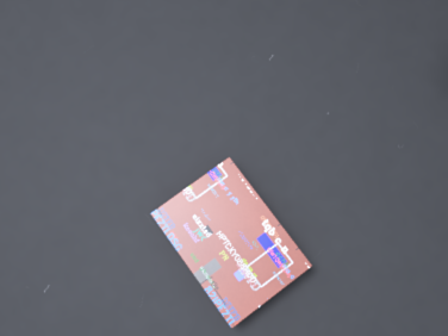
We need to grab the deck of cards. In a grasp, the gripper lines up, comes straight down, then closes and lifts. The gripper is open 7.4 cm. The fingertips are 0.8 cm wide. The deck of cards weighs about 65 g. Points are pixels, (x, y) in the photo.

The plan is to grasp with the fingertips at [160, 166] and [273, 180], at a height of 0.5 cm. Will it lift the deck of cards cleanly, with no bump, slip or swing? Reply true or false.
false
